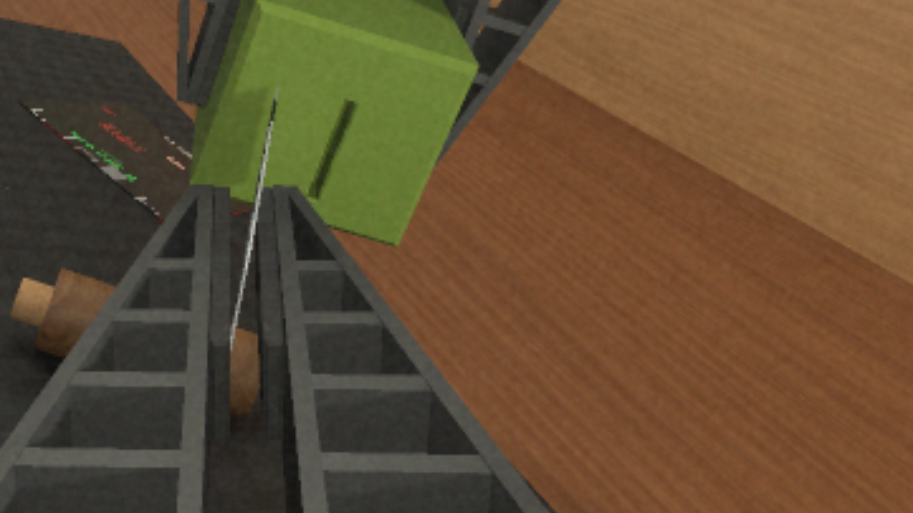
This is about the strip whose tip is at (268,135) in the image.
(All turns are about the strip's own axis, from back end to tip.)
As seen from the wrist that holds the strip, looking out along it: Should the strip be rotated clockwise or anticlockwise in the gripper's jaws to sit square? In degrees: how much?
anticlockwise, 9.7°
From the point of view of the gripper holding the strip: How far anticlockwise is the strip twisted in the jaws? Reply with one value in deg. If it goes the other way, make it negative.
-9.7
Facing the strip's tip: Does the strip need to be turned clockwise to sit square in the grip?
yes
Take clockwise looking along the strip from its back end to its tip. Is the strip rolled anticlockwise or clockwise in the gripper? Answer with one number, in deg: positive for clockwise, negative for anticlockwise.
9.7
